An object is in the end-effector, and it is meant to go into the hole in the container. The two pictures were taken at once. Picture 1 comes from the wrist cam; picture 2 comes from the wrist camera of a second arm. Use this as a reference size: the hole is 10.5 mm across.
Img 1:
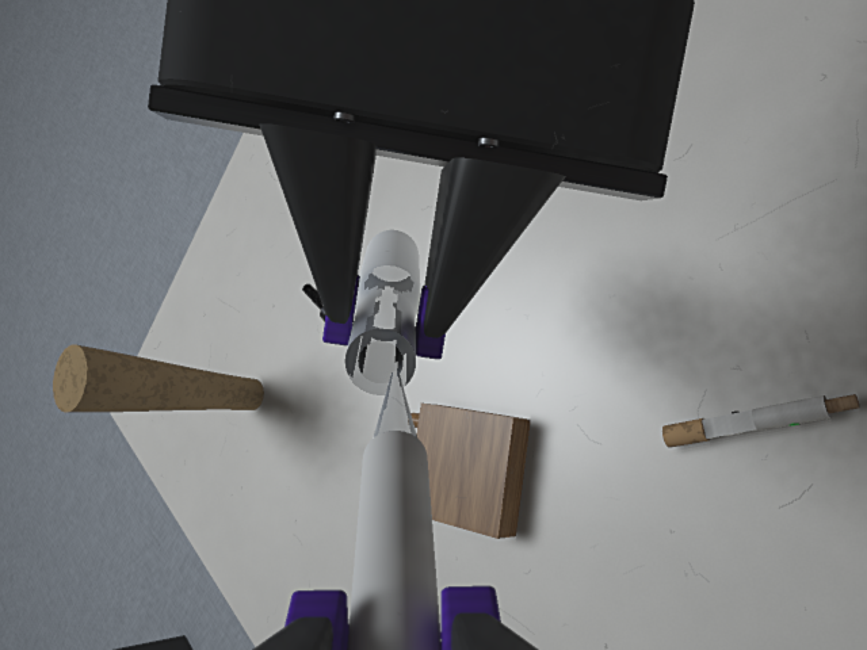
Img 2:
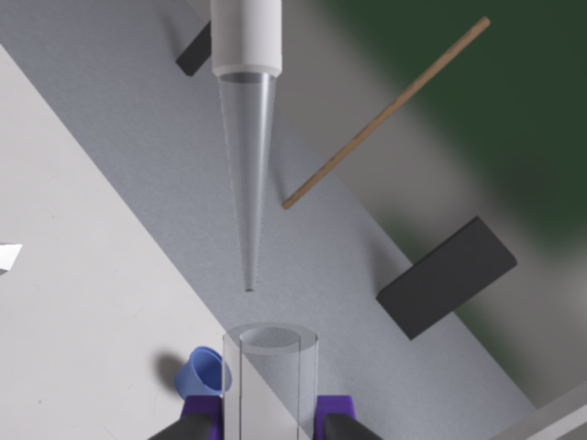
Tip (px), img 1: [395, 374]
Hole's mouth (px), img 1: [380, 362]
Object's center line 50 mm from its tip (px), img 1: [395, 502]
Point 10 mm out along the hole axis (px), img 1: [378, 378]
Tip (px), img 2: [250, 290]
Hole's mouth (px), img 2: [270, 336]
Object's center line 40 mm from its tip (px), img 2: [246, 50]
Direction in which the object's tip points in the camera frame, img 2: [0.01, 1.00, 0.08]
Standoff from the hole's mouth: 8 mm
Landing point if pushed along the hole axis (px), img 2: [249, 337]
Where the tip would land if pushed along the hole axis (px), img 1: [396, 361]
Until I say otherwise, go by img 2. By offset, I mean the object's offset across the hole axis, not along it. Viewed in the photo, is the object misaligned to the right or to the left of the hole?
Left
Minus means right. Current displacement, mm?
4 mm
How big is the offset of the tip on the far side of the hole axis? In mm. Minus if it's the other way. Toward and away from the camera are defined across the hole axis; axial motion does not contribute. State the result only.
-1
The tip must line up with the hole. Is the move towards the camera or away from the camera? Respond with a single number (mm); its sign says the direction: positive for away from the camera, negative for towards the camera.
1
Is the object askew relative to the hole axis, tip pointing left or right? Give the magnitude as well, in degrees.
Right, 1°
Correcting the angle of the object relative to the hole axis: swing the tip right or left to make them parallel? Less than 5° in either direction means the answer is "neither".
neither
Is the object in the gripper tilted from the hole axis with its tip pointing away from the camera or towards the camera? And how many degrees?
Towards, 3°
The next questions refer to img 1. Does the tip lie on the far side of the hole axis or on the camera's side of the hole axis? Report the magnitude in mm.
0 mm
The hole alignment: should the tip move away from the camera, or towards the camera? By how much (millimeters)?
0 mm
